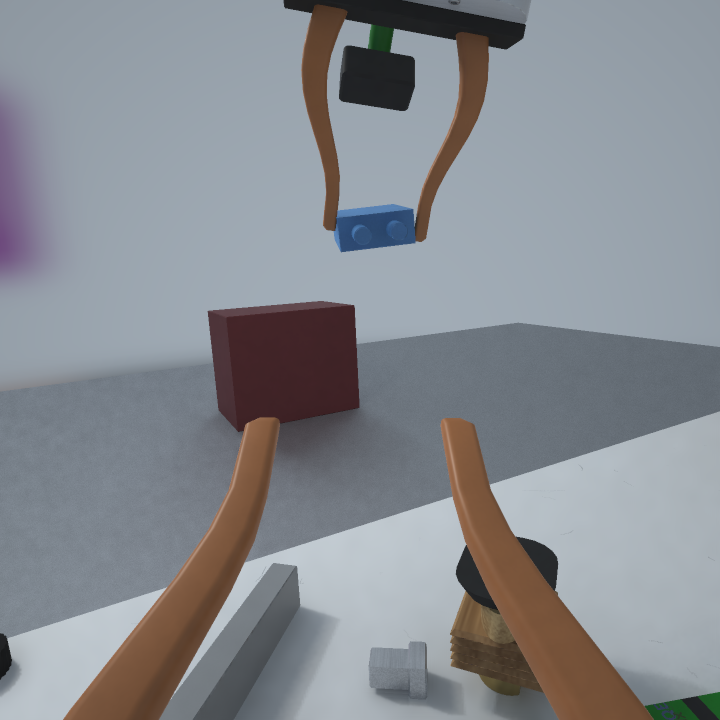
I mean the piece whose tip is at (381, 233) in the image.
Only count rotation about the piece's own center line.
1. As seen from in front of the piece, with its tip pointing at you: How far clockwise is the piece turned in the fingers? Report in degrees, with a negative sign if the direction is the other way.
-14
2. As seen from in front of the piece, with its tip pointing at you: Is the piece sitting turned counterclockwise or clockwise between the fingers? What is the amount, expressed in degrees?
14 degrees counterclockwise
